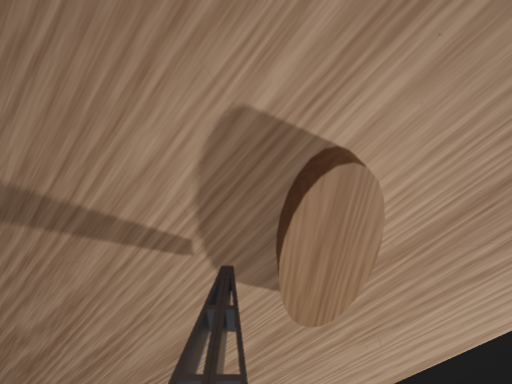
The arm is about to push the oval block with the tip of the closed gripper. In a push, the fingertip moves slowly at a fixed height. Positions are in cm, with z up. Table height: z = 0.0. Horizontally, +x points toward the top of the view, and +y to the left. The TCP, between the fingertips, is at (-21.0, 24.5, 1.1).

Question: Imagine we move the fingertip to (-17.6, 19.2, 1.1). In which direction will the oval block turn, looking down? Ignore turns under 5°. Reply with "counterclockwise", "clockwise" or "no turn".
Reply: clockwise

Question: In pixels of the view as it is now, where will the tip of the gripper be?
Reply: (344, 216)

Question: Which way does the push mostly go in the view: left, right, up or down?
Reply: right

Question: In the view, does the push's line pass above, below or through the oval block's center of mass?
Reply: Above it
